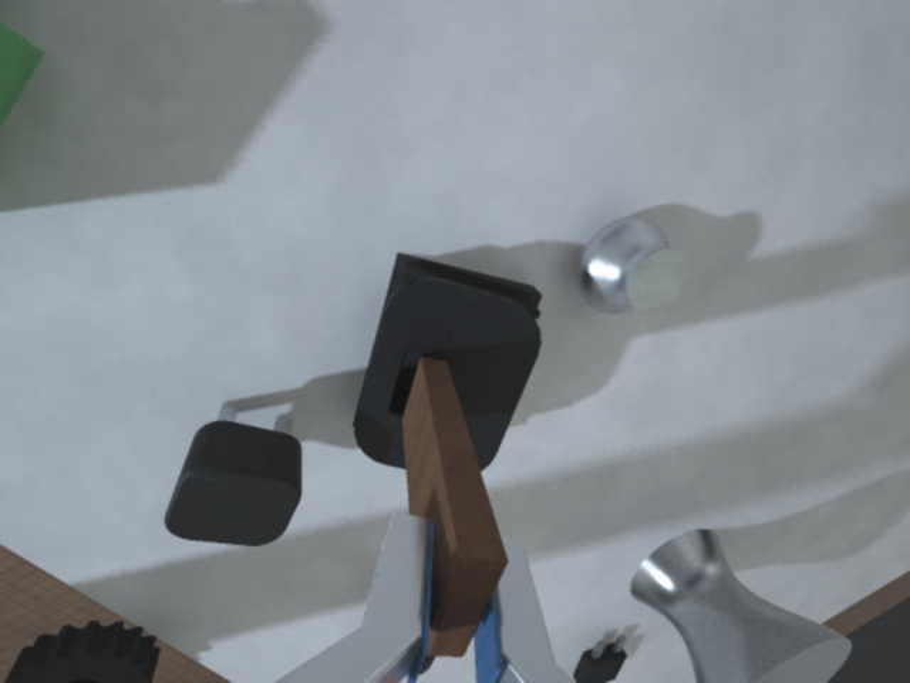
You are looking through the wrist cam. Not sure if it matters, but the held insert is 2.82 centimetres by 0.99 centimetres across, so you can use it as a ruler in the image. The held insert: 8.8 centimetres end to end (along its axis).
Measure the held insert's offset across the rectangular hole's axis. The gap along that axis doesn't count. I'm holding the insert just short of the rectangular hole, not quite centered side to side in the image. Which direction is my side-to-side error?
Rightward.

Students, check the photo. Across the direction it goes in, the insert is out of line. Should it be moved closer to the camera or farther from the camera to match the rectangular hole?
Closer

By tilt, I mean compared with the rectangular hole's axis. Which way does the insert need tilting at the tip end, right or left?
Right

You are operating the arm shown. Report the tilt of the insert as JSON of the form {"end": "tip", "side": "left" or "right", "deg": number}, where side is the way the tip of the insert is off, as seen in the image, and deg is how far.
{"end": "tip", "side": "left", "deg": 5}

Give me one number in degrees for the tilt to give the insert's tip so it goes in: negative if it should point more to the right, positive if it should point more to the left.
-5°
